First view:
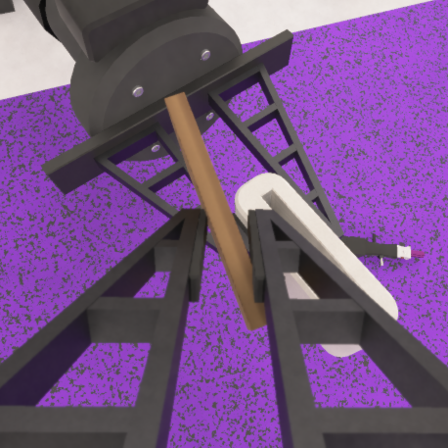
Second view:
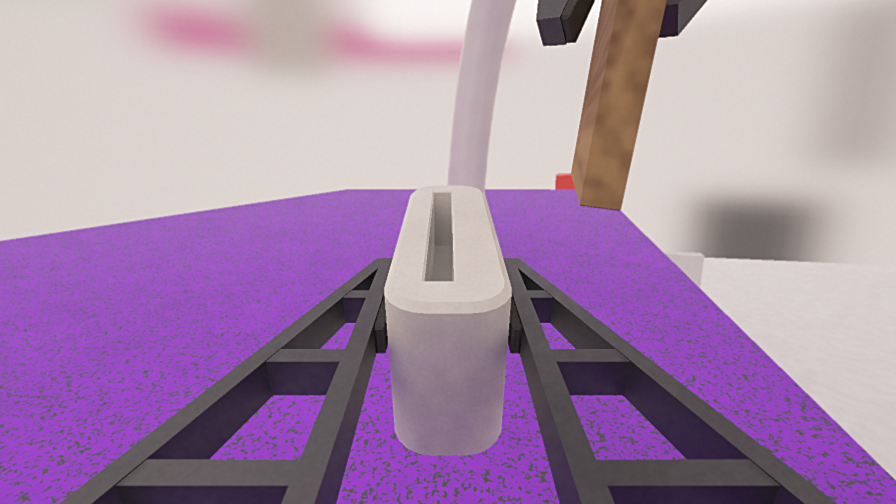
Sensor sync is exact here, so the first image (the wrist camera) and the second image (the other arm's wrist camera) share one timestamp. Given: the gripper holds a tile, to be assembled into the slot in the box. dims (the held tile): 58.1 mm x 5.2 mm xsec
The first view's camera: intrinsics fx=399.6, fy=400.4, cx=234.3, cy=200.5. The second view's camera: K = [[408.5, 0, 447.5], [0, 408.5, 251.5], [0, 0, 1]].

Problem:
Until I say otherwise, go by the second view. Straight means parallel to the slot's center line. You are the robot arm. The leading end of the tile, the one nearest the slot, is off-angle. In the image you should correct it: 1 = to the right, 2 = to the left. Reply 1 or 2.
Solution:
1

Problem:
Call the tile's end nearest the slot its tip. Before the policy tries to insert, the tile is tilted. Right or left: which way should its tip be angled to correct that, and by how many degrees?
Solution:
Right, 4 degrees

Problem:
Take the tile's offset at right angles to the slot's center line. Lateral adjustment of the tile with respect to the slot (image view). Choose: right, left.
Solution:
Left

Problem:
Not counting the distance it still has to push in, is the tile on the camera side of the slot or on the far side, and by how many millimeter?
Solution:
On the camera side, 13.1 mm.

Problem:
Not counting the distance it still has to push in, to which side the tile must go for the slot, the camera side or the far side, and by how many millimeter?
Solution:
To the far side, 13.1 mm.

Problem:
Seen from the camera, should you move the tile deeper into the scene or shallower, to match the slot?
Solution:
Deeper

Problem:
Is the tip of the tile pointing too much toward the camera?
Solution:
Yes
